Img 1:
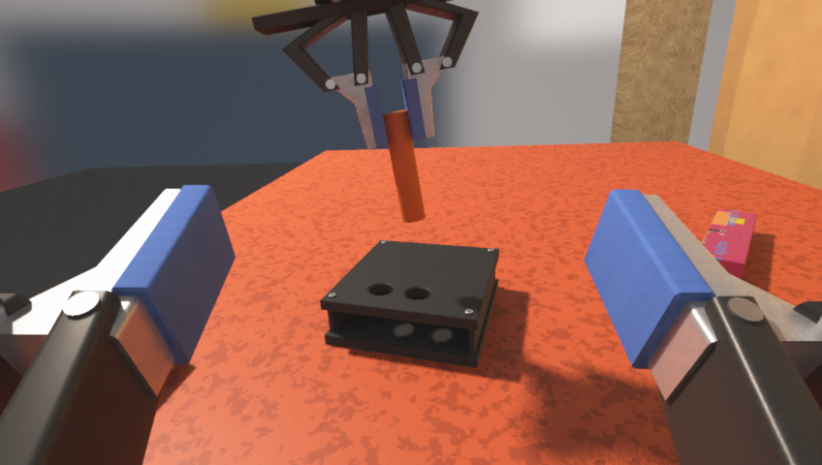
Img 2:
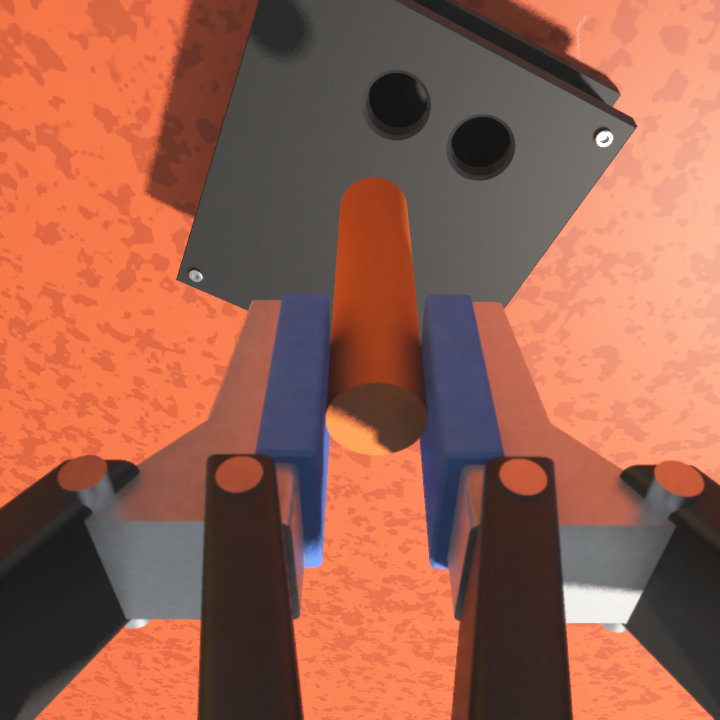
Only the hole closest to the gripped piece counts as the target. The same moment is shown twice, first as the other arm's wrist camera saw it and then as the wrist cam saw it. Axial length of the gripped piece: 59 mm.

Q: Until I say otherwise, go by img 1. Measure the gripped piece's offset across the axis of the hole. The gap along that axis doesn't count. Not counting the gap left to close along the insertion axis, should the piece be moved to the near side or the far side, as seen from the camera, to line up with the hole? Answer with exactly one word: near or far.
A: near
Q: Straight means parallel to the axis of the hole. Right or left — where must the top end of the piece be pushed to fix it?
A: It must be pushed to the right.
